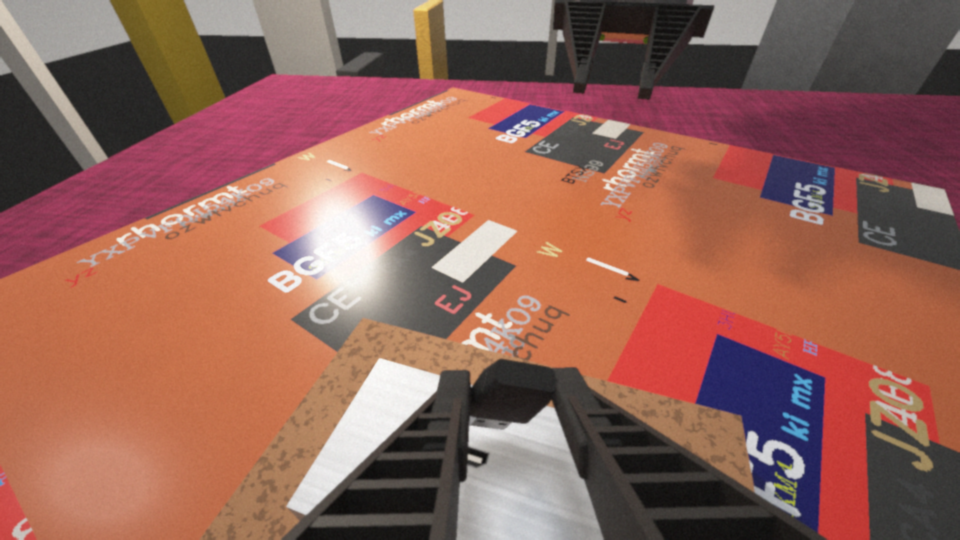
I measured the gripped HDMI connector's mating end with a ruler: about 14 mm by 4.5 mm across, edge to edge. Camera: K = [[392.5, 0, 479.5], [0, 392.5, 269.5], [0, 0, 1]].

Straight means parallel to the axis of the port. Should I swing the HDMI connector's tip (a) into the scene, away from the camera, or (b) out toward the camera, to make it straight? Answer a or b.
b

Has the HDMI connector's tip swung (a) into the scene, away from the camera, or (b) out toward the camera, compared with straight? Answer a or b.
a

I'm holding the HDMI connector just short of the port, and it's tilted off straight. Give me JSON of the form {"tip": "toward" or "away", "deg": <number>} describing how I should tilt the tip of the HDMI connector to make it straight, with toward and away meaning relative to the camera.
{"tip": "toward", "deg": 8}

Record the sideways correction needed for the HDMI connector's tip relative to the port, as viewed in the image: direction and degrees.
Right, 19°

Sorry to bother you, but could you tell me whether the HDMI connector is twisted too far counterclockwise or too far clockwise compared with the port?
Counterclockwise

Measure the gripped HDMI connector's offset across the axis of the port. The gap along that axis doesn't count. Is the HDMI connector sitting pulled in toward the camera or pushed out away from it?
Pushed out away from the camera, 3.7 mm.

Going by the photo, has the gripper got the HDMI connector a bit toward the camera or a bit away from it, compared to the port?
A bit away from the camera, 3.7 mm.

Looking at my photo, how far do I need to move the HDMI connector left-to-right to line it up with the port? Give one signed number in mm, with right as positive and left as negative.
-7.2 mm
